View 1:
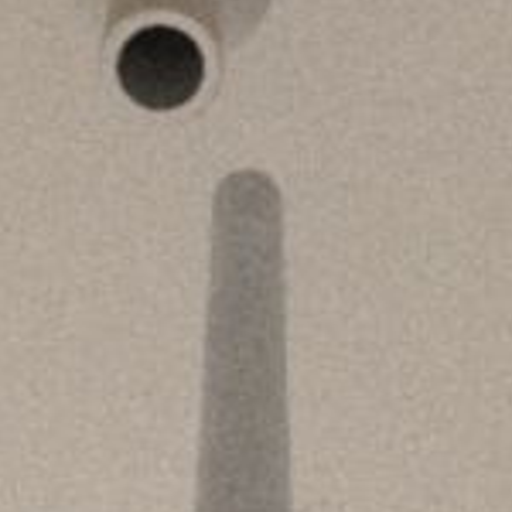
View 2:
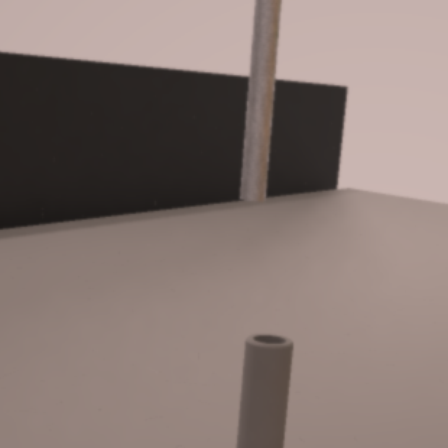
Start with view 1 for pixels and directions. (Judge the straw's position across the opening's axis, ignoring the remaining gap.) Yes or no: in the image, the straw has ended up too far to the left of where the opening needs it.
No
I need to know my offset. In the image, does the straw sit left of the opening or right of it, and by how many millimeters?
Right of it, 6.7 mm
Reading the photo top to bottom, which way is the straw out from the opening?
Toward the bottom
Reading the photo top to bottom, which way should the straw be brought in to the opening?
Toward the top
